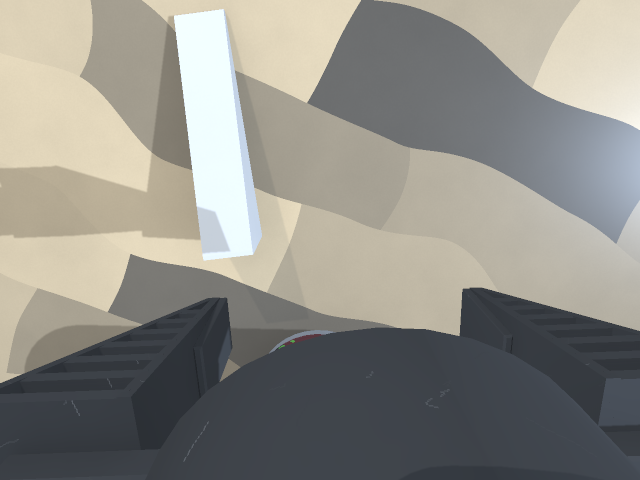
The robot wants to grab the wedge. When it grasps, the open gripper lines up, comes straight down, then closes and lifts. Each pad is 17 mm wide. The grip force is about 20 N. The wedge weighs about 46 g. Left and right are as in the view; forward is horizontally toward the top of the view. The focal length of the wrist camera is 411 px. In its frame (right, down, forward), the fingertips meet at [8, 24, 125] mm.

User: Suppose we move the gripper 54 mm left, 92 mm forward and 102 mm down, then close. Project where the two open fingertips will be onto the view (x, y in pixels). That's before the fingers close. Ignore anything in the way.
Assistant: [148, 50] and [293, 44]

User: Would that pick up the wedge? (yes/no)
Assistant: yes

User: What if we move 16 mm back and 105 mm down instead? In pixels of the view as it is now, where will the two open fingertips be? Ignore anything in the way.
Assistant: [269, 262] and [394, 257]

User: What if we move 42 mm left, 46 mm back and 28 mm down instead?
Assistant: [144, 393] and [319, 387]
